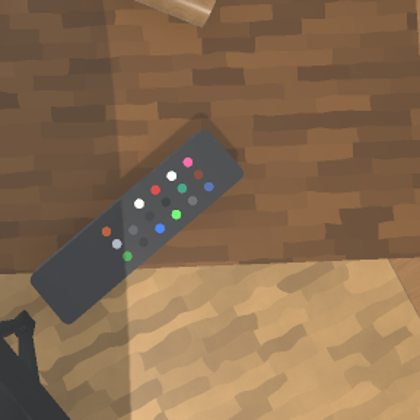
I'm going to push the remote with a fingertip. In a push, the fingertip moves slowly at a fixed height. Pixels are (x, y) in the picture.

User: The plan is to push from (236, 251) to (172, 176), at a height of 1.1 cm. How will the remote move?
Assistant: It slides, and turns counterclockwise by about 20° (seen from above).
